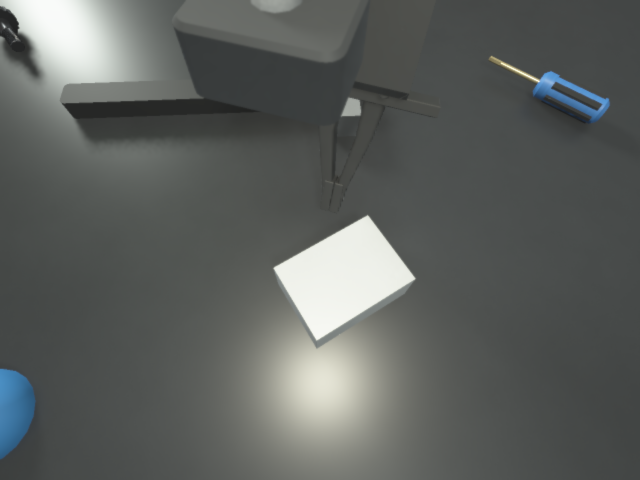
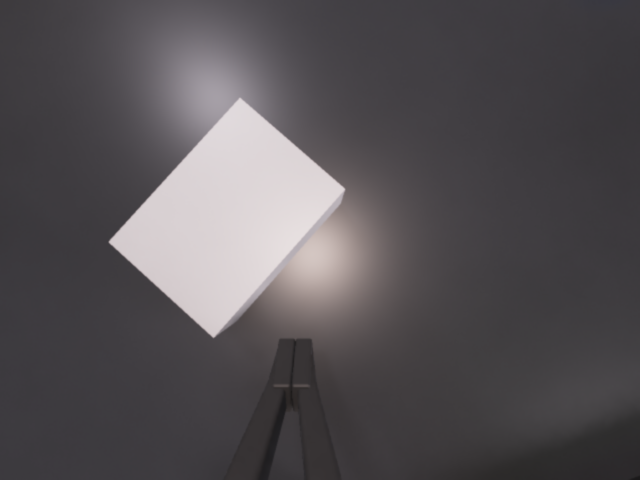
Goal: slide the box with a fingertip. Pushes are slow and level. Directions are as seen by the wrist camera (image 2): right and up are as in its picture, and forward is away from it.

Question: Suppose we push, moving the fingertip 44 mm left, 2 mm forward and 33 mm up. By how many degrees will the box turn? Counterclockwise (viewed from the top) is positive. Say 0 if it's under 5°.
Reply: -42

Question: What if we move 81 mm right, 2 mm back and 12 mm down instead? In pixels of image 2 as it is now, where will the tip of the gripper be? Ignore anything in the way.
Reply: (515, 385)
